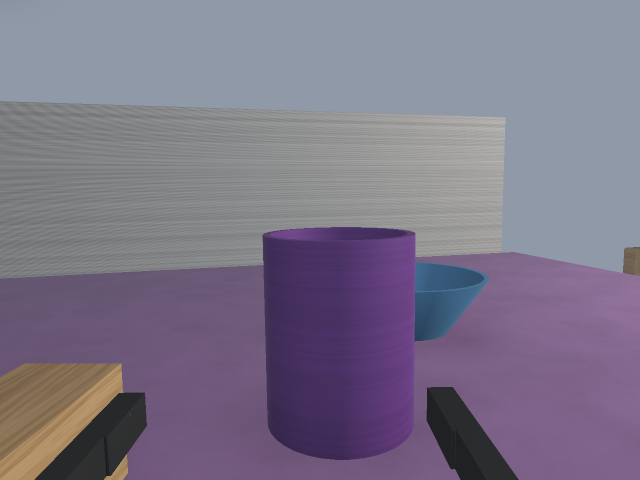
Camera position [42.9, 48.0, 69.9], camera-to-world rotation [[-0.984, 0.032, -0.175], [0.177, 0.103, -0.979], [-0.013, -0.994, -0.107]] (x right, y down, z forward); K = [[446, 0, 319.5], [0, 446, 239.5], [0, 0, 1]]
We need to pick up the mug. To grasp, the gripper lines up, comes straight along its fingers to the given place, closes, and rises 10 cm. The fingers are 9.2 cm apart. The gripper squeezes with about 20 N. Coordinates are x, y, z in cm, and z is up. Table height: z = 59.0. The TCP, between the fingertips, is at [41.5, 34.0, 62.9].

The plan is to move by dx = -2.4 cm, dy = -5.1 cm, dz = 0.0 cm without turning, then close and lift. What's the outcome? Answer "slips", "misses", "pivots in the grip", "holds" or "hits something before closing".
holds

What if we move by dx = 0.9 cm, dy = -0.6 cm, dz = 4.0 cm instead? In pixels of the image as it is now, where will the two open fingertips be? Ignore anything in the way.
[112, 285] and [393, 281]

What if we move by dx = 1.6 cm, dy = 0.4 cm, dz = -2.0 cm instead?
[93, 479] and [382, 473]

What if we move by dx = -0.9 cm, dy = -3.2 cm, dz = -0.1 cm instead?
[185, 372] and [414, 368]

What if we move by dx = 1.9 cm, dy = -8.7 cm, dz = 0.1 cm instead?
[141, 330] and [321, 327]

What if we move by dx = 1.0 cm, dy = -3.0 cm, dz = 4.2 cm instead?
[128, 269] and [370, 265]

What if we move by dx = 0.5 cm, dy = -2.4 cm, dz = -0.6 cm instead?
[145, 394] and [387, 390]

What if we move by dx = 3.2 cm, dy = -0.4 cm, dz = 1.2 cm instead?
[43, 377] and [329, 372]
